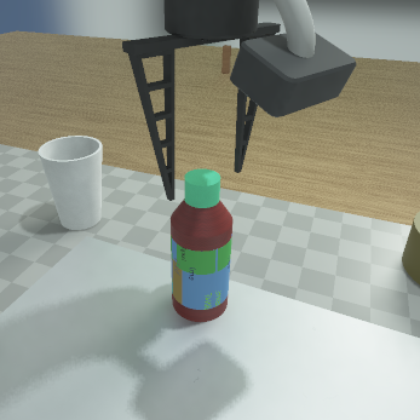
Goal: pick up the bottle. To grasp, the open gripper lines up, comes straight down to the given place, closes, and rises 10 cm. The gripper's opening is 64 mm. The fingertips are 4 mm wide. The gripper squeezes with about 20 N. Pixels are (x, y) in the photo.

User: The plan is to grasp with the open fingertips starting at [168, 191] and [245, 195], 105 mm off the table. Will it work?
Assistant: No.
